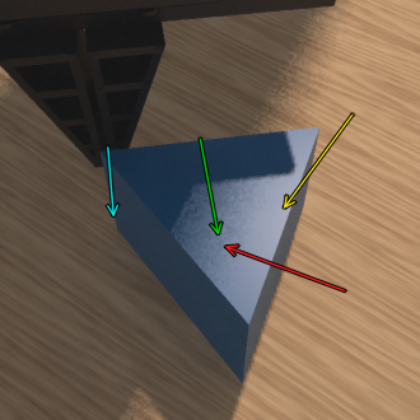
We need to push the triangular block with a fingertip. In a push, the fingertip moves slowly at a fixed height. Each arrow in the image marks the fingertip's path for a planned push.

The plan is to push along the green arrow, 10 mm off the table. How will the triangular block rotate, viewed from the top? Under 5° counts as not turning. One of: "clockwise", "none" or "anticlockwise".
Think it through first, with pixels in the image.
The push goes from [200, 138] to [218, 233].
In the image, it goes mostly down.
The center of mass is at [221, 233]. Projected to the push's height, it's at [221, 252].
The push's line passes through the center of mass.
Pushing down, through the center of mass, slides it with almost no turn.
Answer: none
